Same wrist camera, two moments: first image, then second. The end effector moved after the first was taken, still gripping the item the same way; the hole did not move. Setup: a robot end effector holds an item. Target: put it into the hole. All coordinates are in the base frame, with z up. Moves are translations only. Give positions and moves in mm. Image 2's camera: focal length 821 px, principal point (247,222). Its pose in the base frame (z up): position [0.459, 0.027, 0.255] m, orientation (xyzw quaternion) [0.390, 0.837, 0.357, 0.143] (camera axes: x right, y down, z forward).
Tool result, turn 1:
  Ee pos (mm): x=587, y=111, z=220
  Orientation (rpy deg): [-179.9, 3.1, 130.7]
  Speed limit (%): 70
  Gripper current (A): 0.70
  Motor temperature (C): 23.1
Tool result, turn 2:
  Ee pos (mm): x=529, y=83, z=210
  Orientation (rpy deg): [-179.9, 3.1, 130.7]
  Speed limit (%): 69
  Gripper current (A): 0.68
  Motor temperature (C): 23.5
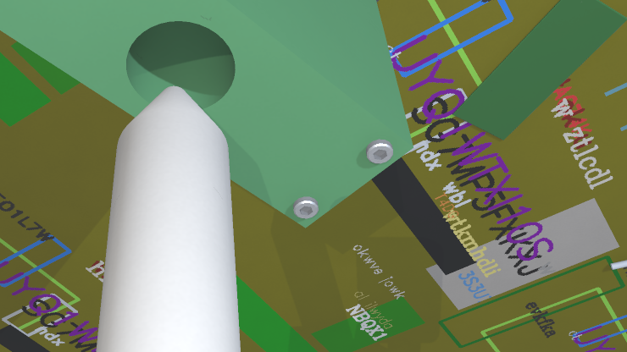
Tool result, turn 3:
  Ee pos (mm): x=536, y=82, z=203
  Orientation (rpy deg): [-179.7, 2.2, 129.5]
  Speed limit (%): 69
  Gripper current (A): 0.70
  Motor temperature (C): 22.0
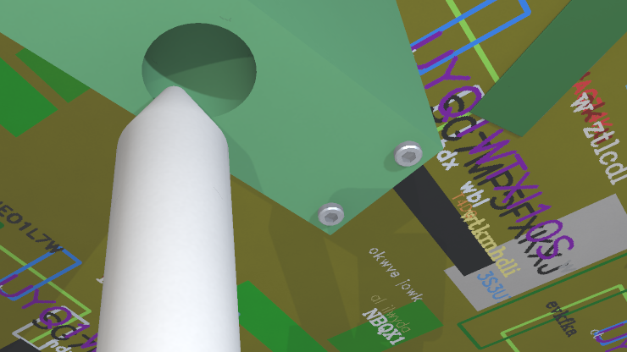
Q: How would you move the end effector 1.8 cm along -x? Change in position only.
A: x=-18, y=0, z=0

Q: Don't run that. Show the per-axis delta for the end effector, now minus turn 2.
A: x=7, y=-1, z=-7
